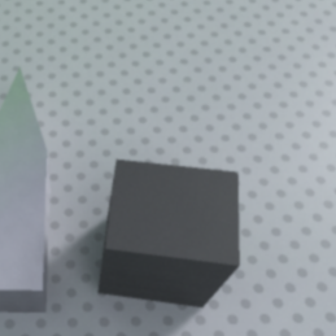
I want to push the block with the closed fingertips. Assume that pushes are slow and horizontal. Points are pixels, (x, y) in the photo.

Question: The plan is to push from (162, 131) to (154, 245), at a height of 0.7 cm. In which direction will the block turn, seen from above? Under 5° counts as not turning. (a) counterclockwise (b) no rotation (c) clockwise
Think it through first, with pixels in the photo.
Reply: In the photo, it goes mostly down.
The center of mass is at (162, 237). Projected to the push's height, it's at (155, 254).
The push's line passes through the center of mass.
Pushing down, through the center of mass, slides it with almost no turn.
Answer: b
